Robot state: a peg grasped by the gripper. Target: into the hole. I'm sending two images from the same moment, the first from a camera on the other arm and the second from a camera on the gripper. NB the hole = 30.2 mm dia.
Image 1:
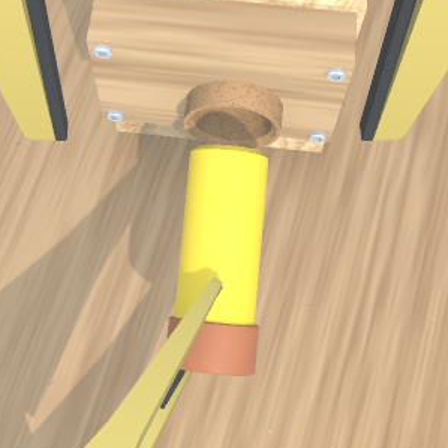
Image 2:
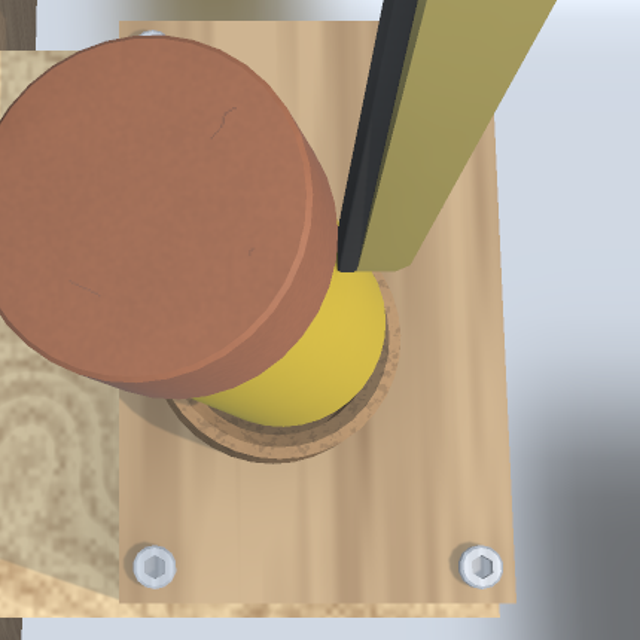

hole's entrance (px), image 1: (232, 128)
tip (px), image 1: (229, 151)
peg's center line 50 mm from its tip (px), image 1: (217, 283)
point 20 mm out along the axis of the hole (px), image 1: (226, 175)
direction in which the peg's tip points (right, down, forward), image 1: [0.10, -0.99, 0.14]
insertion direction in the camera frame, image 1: [0.12, -0.91, 0.41]
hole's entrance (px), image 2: (277, 335)
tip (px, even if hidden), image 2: (284, 325)
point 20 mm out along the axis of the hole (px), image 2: (292, 312)
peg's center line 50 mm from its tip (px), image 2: (208, 264)
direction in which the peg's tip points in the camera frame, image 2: [0.28, 0.15, 0.95]
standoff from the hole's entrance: 10 mm
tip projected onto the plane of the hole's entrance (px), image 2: (277, 335)
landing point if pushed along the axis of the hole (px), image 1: (232, 128)
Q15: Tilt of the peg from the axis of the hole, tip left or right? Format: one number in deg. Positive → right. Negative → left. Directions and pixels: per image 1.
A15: -1
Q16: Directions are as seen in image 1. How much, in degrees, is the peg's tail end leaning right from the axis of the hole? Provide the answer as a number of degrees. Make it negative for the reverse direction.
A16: 1
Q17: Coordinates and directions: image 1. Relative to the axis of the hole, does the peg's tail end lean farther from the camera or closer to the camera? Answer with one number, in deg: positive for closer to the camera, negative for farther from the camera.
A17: -16
